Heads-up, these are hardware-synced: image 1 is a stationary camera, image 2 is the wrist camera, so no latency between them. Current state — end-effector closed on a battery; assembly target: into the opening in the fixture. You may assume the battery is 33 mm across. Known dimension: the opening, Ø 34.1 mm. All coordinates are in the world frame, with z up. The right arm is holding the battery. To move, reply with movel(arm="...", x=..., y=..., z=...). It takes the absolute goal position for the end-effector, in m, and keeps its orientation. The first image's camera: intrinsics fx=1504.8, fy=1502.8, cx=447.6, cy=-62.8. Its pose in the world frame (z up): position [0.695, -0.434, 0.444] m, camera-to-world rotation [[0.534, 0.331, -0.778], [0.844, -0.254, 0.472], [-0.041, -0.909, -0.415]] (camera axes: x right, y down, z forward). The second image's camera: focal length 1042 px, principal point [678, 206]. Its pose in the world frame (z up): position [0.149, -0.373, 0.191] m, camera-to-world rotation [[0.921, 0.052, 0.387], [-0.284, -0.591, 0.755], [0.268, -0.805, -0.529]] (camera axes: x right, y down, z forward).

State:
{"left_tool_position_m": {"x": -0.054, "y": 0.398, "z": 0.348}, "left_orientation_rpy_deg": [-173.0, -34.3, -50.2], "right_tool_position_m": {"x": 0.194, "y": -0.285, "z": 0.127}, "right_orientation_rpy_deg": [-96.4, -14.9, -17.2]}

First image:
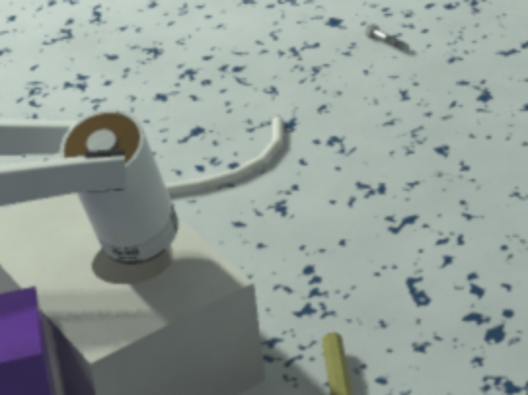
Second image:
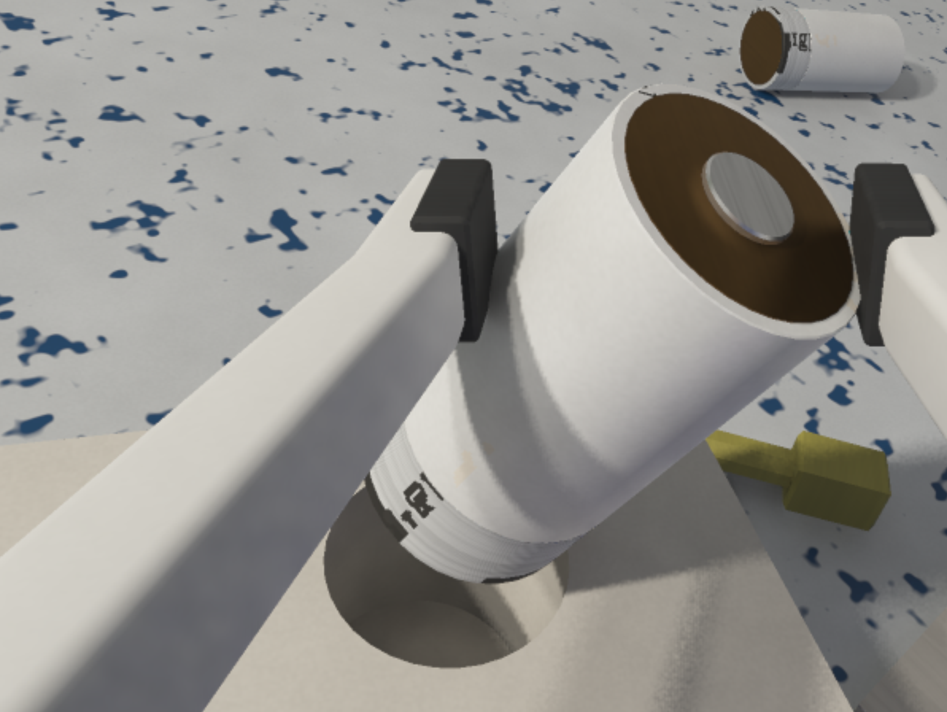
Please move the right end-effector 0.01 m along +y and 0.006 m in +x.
movel(arm="right", x=0.200, y=-0.275, z=0.127)
